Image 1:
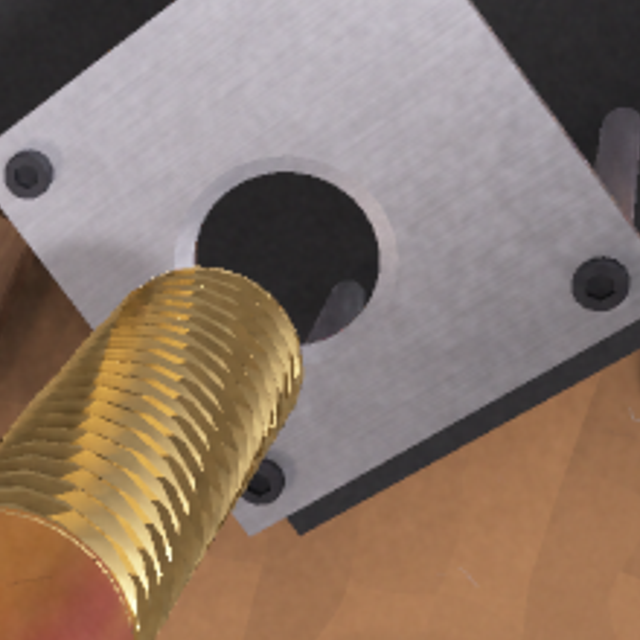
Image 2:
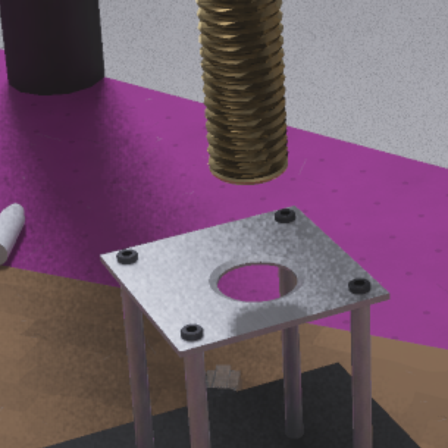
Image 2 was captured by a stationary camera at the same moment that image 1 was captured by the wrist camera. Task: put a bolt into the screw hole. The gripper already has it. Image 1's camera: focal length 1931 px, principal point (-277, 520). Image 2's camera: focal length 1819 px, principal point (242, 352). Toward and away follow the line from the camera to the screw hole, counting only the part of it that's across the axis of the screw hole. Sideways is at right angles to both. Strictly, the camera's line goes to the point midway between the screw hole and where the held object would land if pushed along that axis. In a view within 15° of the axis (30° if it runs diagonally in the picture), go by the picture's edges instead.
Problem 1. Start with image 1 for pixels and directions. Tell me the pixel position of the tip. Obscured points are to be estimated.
(204, 358)

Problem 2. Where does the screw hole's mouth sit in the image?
(283, 263)

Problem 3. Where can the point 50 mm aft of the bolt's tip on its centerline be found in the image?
(45, 573)

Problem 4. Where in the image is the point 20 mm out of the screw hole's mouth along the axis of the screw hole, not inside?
(249, 320)

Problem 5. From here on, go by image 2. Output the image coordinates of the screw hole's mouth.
(257, 278)

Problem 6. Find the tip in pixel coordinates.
(248, 167)

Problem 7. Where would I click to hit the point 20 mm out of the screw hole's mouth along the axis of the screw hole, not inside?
(253, 207)

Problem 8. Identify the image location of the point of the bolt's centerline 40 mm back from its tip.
(239, 13)

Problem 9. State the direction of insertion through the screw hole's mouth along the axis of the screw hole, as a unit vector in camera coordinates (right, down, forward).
[0.05, 0.85, 0.53]

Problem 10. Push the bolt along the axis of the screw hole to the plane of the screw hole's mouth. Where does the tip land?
(255, 282)

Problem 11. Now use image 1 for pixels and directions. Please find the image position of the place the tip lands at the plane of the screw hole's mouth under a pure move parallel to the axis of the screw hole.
(264, 262)

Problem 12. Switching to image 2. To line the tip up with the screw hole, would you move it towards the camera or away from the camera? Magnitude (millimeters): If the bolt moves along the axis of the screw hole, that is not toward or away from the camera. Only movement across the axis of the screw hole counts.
Away, 2.1 mm

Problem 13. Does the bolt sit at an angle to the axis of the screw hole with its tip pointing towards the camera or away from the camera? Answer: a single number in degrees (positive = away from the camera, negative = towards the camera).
2

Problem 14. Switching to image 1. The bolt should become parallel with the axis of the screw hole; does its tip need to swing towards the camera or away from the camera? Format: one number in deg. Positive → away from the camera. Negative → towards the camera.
1
